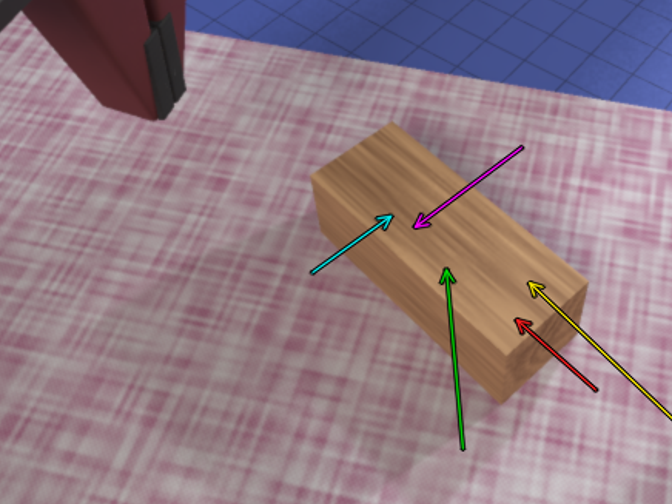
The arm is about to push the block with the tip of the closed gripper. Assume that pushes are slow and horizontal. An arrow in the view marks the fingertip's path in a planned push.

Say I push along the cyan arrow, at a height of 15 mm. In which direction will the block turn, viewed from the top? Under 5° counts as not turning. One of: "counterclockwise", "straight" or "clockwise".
clockwise
